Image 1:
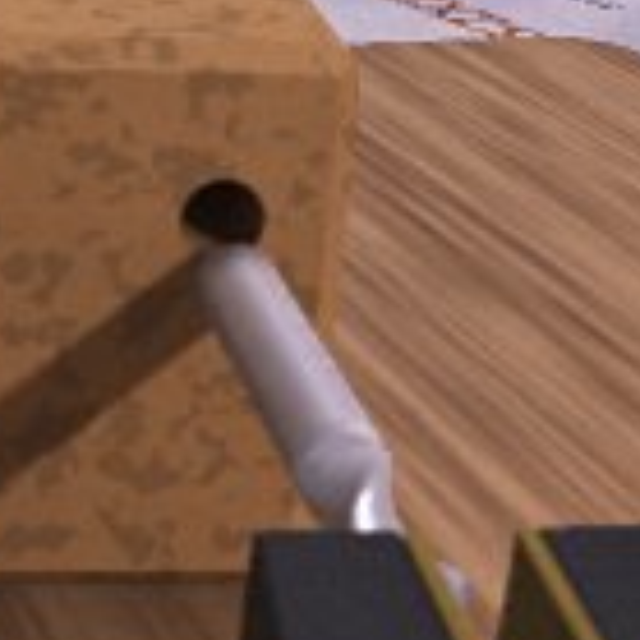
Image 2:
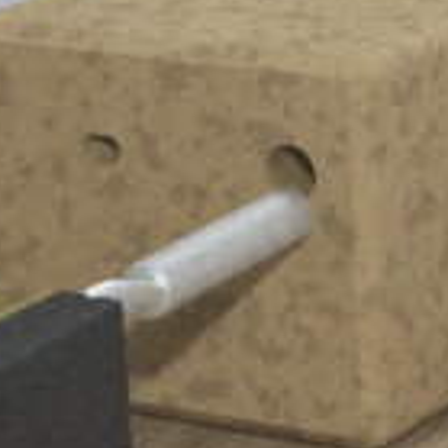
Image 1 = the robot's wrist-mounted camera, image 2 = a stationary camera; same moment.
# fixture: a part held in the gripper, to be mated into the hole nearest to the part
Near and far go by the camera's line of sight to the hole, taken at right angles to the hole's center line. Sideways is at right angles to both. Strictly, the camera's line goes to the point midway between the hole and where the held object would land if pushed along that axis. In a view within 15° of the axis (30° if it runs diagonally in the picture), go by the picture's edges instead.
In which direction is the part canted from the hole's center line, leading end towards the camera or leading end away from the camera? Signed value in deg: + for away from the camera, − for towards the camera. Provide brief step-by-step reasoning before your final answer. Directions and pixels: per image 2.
Leading end at (291,213)
30 mm back along its center line: (151,288)
If it were straight, that would be at (139,287)
The difference has a component of 10.5 px towards the camera
At about 7.41 px/mm, that's 10.5 / 7.41 = 1.4 mm
Its back end leans asin(1.4 / 30) = 3° that way, so its leading end points away from the camera
=> 3
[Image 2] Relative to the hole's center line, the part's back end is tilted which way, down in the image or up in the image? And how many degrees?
1 deg down
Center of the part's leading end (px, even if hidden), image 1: (233,279)
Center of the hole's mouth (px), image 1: (223,220)
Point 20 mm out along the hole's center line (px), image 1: (270,324)
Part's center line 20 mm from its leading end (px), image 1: (296,389)
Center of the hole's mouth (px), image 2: (290,173)
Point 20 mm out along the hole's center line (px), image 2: (191,220)
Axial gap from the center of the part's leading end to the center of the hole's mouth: 1.6 mm
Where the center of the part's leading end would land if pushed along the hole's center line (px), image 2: (298,209)
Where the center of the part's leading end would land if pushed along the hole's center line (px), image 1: (229,271)
